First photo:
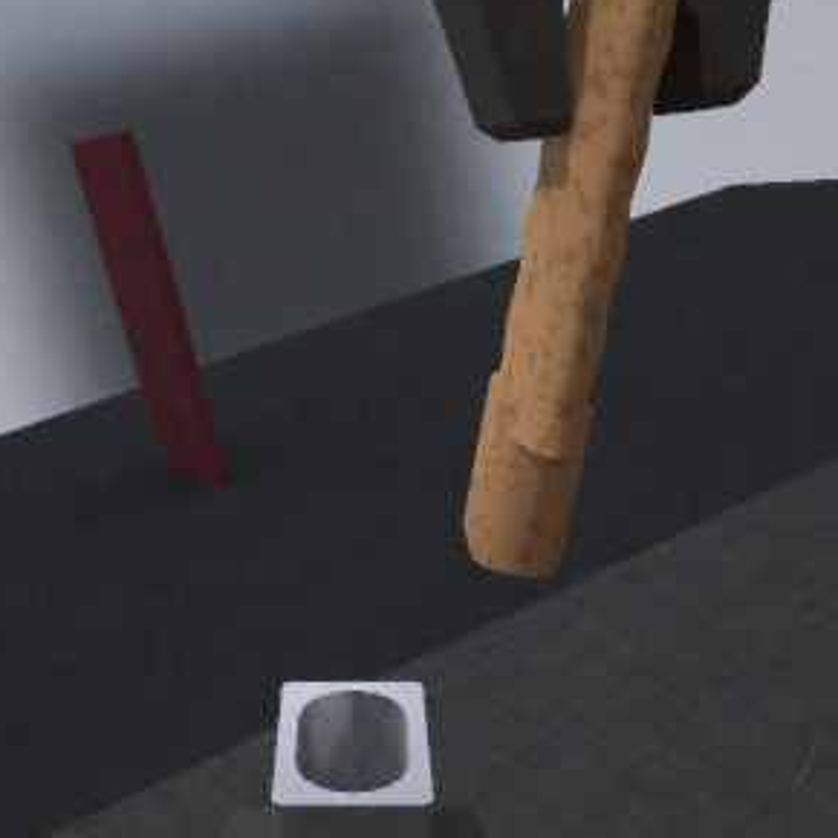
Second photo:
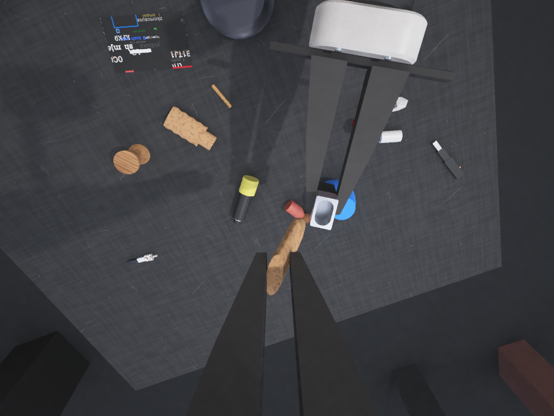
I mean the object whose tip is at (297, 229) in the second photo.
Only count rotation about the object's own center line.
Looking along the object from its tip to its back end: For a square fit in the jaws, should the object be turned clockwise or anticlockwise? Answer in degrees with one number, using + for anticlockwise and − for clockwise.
-11.3

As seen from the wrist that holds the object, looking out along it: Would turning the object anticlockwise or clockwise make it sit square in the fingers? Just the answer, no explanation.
anticlockwise

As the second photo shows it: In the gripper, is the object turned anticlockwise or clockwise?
clockwise
